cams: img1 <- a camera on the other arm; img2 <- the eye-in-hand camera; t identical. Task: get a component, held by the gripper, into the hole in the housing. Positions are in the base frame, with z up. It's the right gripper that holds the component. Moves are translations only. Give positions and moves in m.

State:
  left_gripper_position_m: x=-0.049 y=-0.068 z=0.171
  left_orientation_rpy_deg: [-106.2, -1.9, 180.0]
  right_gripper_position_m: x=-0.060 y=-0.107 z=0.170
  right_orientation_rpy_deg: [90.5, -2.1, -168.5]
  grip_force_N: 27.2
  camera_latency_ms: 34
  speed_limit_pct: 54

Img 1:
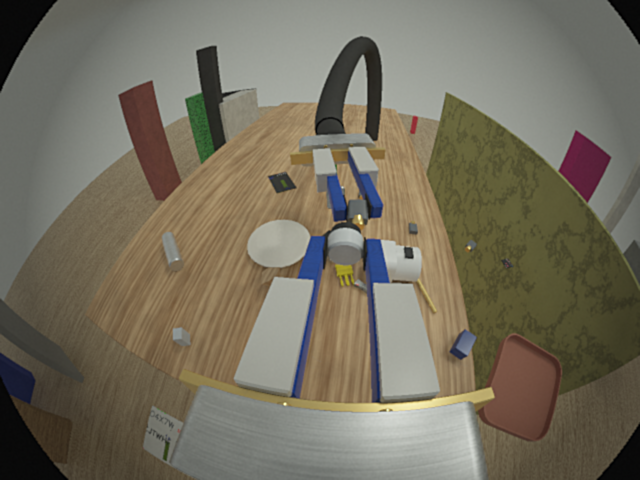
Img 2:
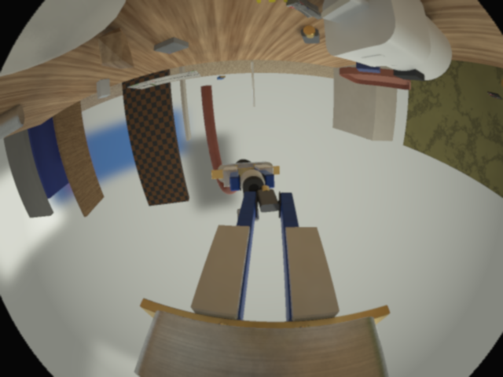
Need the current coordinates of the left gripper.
x=-0.049 y=-0.068 z=0.171
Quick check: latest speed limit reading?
54%
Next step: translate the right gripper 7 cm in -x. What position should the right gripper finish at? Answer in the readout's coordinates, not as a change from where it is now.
x=-0.130 y=-0.107 z=0.170
